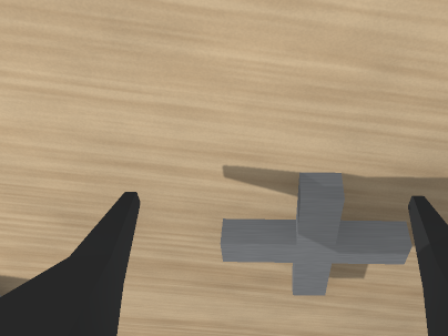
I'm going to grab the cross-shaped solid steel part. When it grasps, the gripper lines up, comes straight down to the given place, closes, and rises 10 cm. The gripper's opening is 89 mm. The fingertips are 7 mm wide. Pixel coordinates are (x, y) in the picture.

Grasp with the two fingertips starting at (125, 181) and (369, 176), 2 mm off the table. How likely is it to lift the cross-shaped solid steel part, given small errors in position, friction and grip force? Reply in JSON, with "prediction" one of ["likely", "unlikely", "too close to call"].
{"prediction": "unlikely"}
